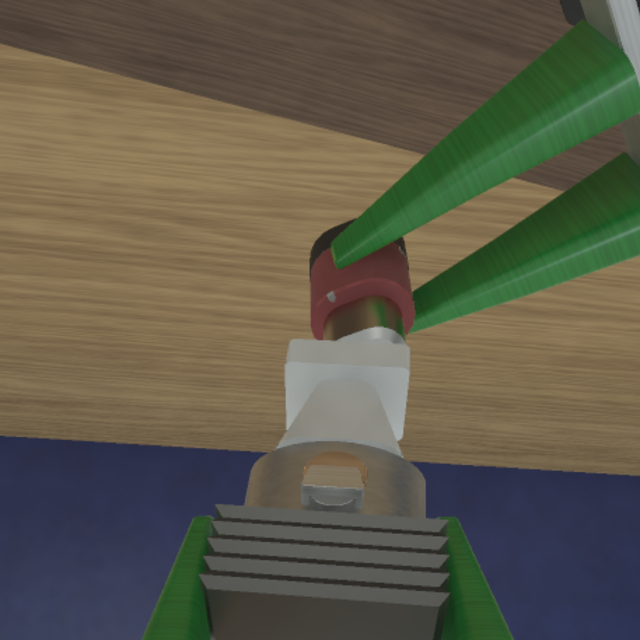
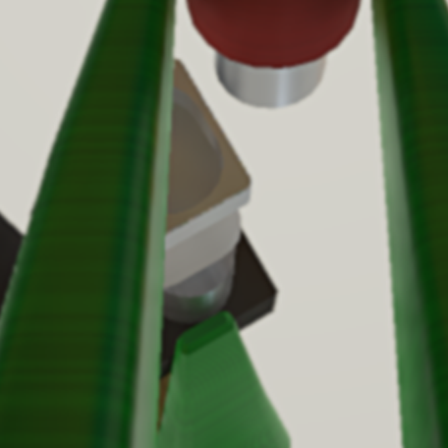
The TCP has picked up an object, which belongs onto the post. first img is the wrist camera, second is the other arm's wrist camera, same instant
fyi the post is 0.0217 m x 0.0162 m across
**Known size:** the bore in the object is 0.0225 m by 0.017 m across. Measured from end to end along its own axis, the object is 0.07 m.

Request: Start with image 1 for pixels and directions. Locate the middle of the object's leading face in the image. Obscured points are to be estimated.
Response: [347, 378]

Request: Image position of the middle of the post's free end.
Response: [366, 362]

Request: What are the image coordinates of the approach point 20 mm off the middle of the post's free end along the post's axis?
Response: [370, 412]

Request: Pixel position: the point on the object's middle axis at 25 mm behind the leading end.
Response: [339, 457]

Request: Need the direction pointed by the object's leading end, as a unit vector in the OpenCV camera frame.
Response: [0.11, -0.75, 0.66]

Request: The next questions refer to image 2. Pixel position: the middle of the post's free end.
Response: [266, 48]

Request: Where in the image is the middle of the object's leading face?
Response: [161, 146]

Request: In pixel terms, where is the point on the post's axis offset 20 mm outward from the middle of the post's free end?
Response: [263, 112]

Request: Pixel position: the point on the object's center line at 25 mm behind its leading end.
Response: [164, 195]

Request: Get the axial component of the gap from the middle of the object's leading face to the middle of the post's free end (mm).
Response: 27.2

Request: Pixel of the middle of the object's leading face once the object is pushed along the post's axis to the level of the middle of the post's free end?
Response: [153, 63]

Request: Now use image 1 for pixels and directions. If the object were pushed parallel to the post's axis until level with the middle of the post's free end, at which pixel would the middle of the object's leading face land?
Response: [344, 310]

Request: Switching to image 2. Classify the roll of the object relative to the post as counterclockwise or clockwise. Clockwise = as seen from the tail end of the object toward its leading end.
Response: Clockwise

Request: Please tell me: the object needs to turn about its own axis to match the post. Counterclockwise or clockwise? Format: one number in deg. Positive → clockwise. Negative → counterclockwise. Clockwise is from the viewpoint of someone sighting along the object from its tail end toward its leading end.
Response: -23

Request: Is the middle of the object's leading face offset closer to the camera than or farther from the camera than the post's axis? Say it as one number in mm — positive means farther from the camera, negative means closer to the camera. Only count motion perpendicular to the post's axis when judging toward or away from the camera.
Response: -1.9

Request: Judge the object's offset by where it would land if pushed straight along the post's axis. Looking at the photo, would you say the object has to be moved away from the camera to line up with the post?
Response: Yes

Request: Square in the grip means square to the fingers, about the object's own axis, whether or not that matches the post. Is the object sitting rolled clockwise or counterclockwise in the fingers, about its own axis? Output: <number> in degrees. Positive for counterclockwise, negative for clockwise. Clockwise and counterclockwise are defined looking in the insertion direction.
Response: 0

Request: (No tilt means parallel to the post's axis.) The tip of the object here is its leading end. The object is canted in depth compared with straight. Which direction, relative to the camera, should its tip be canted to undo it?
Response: Away from the camera

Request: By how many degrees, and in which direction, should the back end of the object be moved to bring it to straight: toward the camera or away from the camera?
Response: 6°, toward the camera

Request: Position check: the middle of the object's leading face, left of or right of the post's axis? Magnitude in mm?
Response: 16.5 mm left

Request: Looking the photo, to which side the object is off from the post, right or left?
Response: Left

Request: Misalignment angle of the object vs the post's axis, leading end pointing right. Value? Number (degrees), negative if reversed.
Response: 1

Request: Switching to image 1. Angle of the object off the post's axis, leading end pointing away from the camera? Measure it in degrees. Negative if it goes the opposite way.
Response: -1
